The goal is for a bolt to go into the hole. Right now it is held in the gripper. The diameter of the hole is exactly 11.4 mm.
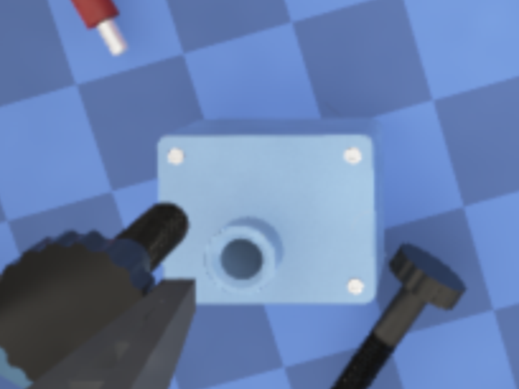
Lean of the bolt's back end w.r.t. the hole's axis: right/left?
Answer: right
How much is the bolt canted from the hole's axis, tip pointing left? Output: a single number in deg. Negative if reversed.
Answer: +2
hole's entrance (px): (240, 261)
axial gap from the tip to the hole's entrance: 41.2 mm
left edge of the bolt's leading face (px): (144, 223)
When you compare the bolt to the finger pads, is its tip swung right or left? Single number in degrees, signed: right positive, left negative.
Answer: -3
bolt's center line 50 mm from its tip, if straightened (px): (65, 301)
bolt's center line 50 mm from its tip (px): (77, 308)
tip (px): (166, 223)
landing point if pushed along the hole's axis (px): (217, 184)
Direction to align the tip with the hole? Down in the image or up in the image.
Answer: down
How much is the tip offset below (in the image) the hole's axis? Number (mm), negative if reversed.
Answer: -20.4
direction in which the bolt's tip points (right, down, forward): [-0.03, -0.14, 0.99]
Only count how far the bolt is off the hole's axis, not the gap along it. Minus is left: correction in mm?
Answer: 5.4 mm
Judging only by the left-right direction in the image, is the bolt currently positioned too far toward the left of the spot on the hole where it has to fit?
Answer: Yes
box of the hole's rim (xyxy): [218, 240, 261, 281]
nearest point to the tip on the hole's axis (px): (195, 315)
